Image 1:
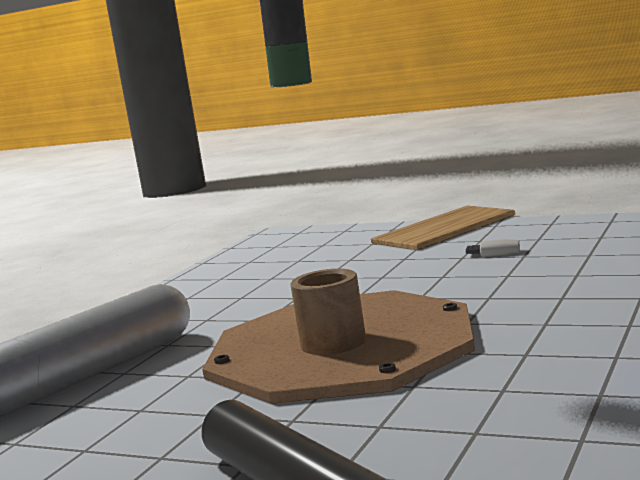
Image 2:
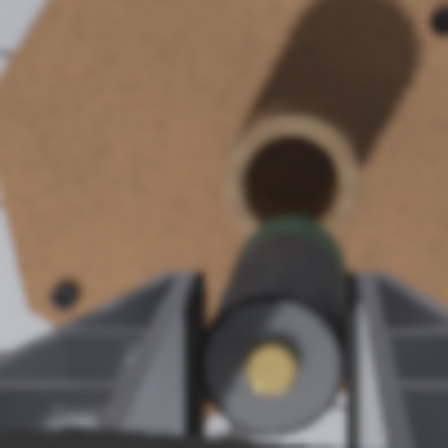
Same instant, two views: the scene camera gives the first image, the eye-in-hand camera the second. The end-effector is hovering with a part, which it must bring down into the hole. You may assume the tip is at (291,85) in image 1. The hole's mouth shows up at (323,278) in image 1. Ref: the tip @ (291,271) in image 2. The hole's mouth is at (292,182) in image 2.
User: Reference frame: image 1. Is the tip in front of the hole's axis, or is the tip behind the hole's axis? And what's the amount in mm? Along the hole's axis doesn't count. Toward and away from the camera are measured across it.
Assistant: in front, 0.6 mm
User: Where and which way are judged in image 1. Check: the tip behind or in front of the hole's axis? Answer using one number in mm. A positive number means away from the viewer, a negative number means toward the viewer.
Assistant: -0.6
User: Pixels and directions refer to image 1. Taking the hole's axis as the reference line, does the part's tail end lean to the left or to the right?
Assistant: right
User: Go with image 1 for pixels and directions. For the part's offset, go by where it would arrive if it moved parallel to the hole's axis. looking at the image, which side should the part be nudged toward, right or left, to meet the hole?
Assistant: right
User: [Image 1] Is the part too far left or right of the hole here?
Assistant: left
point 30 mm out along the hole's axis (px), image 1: (310,196)
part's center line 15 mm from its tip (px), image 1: (285,40)
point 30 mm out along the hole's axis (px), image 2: (289,213)
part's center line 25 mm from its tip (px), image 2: (283,312)
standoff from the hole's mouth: 68.9 mm
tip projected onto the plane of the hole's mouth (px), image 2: (297,186)
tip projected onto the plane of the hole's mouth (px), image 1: (321,278)
